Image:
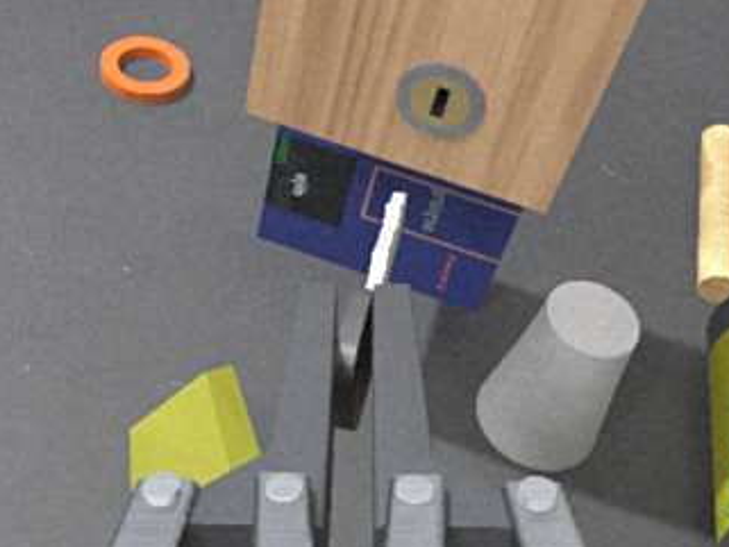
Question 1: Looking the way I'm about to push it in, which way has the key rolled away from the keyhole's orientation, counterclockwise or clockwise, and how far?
Counterclockwise, 13°.

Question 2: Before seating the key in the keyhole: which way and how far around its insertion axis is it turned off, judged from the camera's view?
counterclockwise 13°

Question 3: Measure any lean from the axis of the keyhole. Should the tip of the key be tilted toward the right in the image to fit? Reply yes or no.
yes

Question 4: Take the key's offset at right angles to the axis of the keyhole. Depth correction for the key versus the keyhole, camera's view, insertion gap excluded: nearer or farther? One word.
farther

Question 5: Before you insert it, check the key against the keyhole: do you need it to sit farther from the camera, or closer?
Farther

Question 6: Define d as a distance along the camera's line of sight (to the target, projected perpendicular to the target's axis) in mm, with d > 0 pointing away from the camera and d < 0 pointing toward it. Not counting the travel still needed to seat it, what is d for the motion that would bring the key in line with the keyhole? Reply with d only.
6.3
